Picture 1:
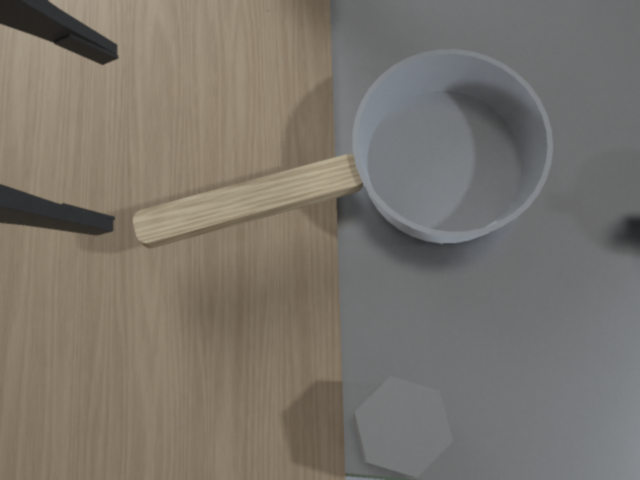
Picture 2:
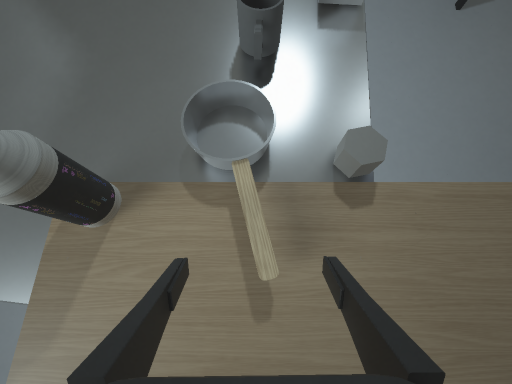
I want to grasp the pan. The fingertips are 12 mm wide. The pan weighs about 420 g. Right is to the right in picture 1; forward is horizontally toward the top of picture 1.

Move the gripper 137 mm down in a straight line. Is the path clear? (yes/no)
yes
